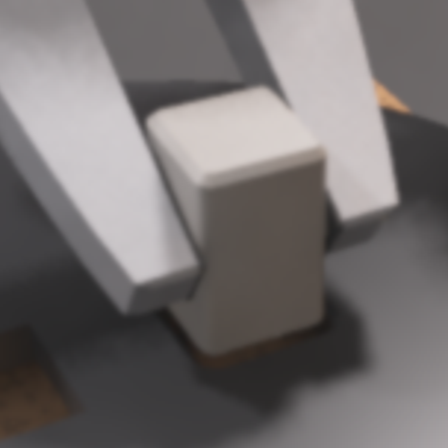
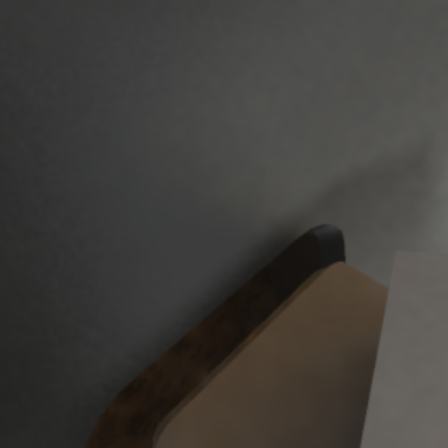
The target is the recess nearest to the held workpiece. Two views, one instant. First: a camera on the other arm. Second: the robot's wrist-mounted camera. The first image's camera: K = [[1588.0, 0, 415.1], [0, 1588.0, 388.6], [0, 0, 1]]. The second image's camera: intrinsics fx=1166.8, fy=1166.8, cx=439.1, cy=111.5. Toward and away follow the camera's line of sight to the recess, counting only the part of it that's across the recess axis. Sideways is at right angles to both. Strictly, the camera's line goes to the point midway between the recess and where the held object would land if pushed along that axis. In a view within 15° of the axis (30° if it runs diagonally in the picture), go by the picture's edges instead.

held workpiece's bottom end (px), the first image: (238, 307)
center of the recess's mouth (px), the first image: (242, 306)
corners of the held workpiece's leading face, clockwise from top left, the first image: (162, 291), (264, 262), (316, 324), (210, 356)
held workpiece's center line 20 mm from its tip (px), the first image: (236, 156)
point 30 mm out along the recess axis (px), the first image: (226, 68)
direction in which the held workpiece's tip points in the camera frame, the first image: [-0.06, 0.76, 0.65]
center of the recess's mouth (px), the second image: (237, 408)
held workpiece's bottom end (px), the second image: (256, 413)
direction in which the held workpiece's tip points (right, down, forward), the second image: [-0.81, -0.39, 0.44]
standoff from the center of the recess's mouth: 0.6 mm
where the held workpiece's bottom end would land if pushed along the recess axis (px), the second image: (249, 407)
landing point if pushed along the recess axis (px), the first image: (238, 311)
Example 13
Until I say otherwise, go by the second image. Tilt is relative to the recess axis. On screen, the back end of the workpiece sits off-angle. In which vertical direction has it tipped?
Up
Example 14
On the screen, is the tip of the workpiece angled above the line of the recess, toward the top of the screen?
No
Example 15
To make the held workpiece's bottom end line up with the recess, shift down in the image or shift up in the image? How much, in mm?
down, 0.4 mm
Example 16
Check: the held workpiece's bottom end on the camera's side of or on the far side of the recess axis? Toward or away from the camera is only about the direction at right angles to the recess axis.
far side
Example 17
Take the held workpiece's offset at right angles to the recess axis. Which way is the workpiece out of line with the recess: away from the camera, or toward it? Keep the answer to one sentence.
It is out of line away from the camera.
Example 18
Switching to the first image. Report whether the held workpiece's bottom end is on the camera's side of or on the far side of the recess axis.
camera's side
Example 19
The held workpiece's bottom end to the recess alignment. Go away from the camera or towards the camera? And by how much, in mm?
away, 1.0 mm
